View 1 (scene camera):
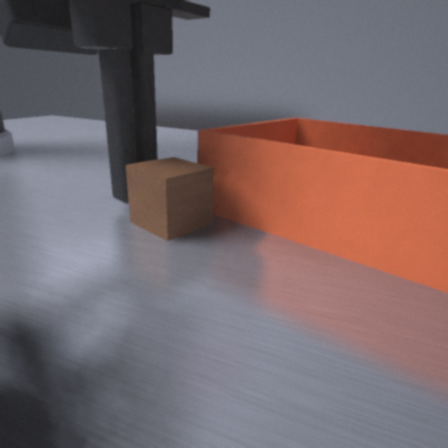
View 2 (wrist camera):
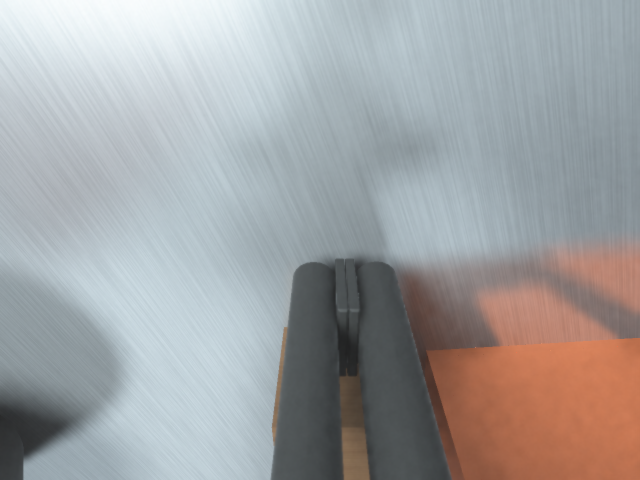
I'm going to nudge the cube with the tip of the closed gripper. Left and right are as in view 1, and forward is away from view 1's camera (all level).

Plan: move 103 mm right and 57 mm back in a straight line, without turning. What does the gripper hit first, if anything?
The cube
